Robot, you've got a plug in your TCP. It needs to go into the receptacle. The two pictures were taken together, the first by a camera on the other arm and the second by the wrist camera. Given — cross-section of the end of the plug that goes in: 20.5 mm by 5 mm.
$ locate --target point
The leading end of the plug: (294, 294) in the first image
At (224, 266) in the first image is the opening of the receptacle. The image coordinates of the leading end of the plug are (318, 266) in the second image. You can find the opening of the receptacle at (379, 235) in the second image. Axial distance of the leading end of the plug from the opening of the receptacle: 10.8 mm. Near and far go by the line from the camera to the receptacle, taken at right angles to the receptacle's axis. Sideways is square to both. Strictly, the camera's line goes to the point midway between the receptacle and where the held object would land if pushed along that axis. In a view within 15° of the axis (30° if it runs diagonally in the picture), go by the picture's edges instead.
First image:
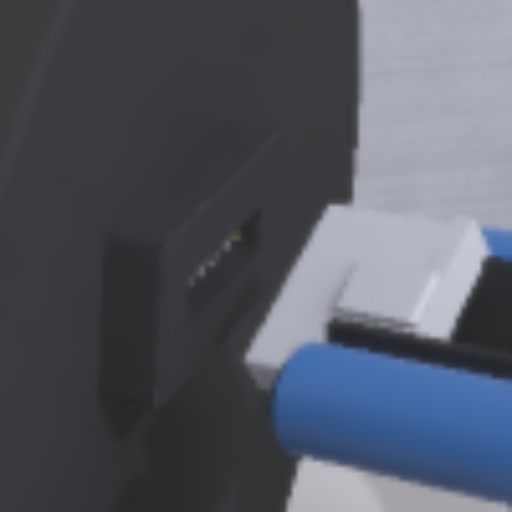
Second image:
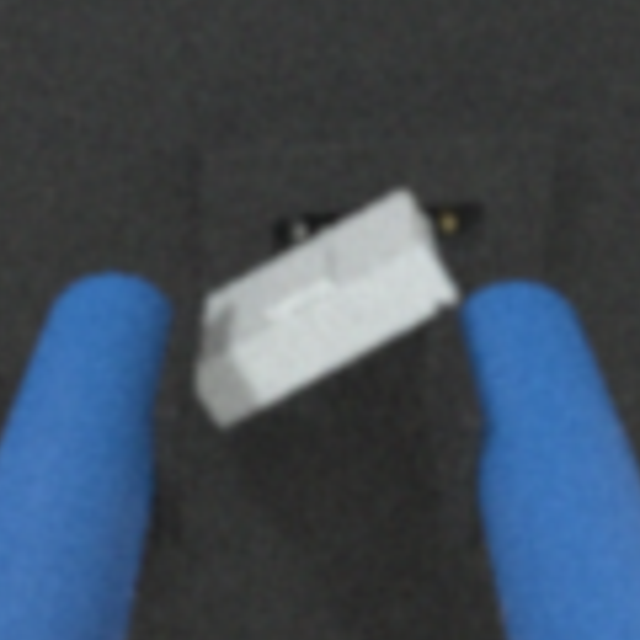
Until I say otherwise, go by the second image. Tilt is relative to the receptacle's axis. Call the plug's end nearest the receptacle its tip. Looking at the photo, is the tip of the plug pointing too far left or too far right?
It's pointing too far right.

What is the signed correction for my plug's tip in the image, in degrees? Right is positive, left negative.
-8°

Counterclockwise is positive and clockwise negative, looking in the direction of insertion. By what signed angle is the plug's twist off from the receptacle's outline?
+32°

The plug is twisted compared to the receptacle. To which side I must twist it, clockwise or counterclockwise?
Clockwise

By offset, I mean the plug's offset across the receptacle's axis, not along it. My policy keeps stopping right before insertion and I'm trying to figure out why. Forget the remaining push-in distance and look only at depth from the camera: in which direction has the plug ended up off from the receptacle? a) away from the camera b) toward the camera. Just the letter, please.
b

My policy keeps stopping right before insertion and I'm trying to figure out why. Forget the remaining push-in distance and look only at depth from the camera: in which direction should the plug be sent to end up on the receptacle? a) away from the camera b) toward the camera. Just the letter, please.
a

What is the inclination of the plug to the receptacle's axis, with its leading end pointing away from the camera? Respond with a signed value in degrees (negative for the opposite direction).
+13

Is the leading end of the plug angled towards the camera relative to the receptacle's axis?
no

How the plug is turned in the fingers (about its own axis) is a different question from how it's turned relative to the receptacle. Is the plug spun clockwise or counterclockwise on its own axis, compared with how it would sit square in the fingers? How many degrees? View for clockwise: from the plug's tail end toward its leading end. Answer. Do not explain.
counterclockwise, 32 degrees
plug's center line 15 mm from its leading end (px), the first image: (422, 319)
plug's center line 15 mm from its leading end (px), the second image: (320, 329)
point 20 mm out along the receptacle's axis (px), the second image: (439, 337)
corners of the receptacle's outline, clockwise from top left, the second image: (273, 216), (486, 202), (481, 253), (272, 269)
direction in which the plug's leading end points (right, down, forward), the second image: [0.00, -0.34, 0.94]
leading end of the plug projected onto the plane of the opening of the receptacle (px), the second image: (292, 214)
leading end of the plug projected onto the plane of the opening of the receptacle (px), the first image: (195, 272)
